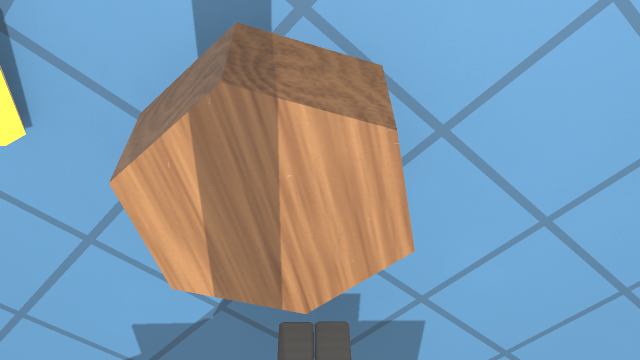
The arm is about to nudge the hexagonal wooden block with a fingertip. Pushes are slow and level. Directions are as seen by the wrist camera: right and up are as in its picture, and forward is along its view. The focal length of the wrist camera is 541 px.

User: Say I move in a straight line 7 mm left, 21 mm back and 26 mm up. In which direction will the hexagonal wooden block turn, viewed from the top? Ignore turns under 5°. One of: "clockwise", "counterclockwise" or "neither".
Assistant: neither
